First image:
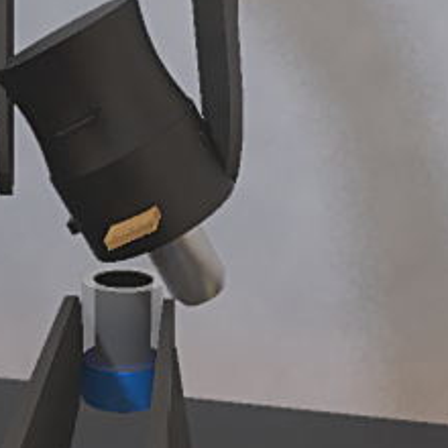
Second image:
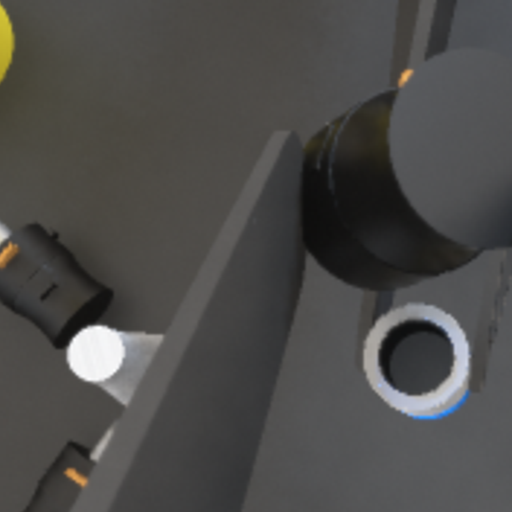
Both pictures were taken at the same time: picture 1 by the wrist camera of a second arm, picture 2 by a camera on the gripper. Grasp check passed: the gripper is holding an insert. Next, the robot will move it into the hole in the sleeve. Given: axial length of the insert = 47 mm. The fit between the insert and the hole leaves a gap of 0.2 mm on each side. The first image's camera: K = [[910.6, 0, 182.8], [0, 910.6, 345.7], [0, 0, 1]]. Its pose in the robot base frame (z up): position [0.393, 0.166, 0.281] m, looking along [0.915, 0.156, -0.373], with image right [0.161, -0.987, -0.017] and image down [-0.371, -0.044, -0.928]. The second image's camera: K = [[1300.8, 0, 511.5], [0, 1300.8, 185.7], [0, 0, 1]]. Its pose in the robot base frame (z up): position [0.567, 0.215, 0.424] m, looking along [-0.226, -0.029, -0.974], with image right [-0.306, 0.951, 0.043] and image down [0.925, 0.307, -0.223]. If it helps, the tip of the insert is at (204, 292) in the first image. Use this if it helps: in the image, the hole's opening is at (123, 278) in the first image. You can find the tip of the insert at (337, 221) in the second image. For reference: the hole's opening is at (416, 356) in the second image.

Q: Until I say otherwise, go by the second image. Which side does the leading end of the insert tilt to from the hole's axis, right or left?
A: left
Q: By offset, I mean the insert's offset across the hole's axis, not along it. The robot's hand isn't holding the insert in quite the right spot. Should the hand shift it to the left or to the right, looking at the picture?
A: It should shift it to the right.
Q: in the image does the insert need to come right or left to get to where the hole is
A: right
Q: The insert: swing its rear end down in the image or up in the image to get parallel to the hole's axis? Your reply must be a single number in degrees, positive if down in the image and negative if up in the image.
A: 1
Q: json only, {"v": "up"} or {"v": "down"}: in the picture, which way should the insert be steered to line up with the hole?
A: {"v": "down"}
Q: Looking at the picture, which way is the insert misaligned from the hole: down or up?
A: Up
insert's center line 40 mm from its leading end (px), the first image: (85, 74)
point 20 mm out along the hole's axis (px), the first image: (124, 171)
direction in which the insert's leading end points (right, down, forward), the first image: [0.46, 0.79, 0.41]
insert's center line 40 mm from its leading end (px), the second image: (458, 160)
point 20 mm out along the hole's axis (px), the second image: (404, 341)
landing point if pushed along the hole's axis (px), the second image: (340, 226)
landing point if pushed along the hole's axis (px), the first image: (204, 313)
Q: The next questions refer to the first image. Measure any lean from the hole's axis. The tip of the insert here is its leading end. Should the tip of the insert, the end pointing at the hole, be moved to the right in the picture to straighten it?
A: No
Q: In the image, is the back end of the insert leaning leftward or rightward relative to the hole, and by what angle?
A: Leftward, 29°
